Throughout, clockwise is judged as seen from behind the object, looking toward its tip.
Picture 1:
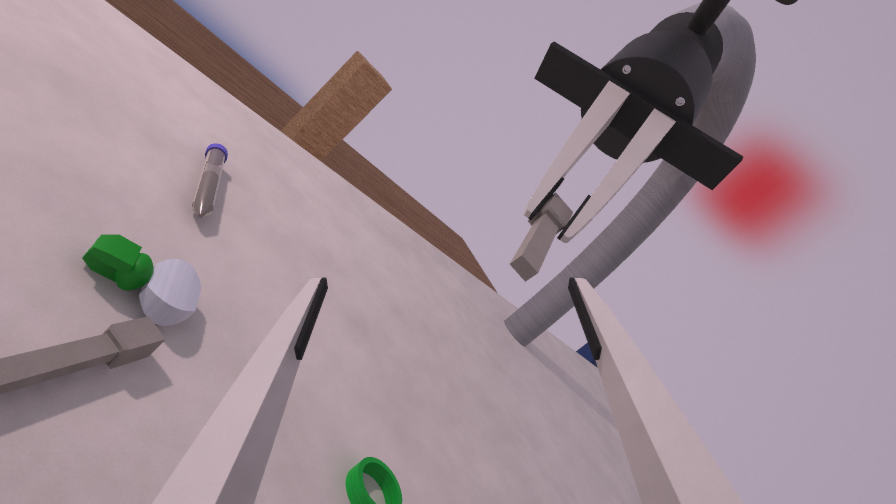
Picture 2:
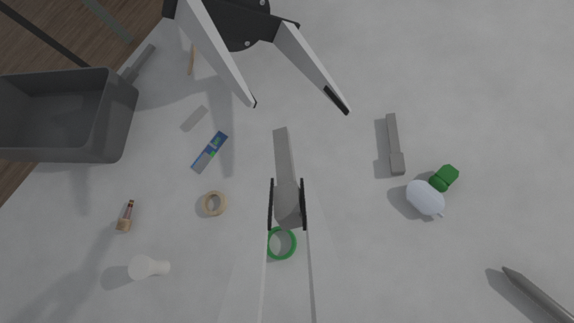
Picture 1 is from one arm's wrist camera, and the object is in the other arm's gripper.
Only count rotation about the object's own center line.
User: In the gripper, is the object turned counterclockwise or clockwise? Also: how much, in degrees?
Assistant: 17° counterclockwise
